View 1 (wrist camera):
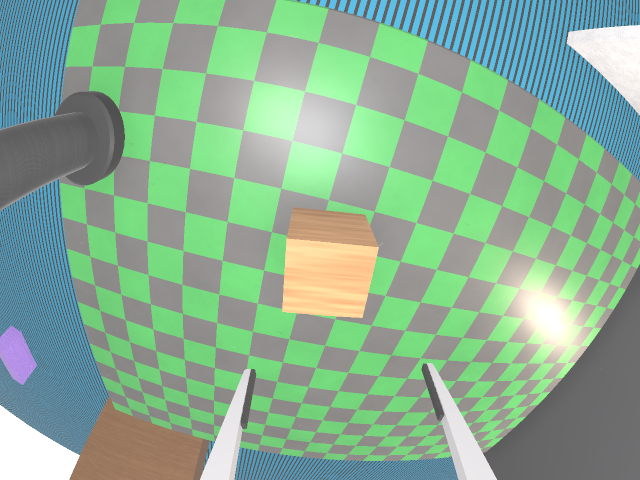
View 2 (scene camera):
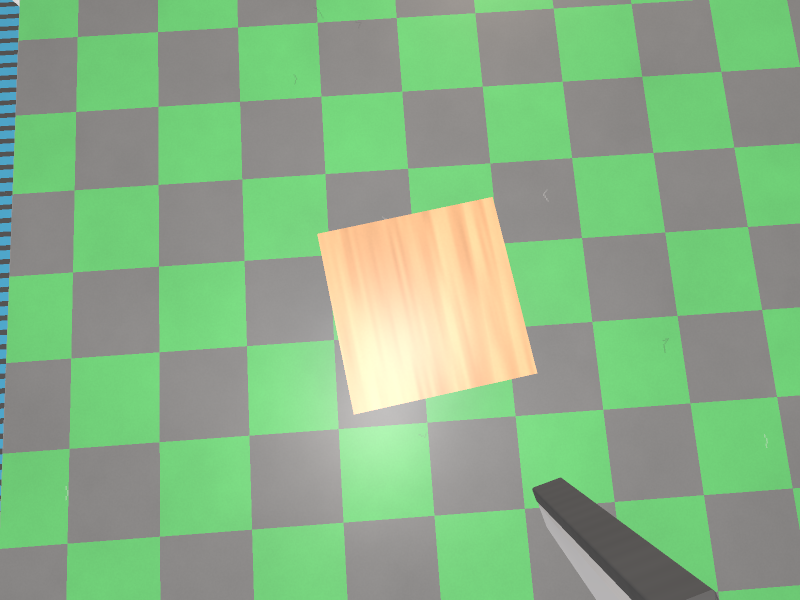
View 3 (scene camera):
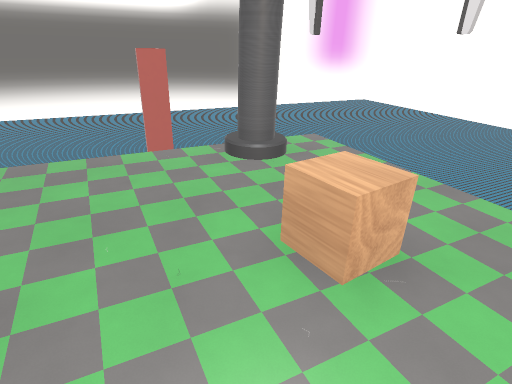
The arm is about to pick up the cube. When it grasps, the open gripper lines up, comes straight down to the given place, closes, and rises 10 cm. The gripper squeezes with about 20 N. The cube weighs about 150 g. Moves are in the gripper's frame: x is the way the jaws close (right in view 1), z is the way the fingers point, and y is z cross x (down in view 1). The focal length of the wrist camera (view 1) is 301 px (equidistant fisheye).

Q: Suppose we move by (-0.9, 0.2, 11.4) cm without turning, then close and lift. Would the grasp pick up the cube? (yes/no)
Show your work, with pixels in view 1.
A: Open fingertips: (268, 263) and (372, 262)
Their height above the table: 3.3 cm
Way in: clear.
The fingers overlap it by 3.0 cm from their tips.
Width at the pads: 6.3 cm
Once gripped, the pads press on it about 5° from head-on.
Weight: about 150 g
Center of mass: (326, 260), 0.2 cm horizontally from the middle of where it's gripped
The pads can hold that.
Answer: yes
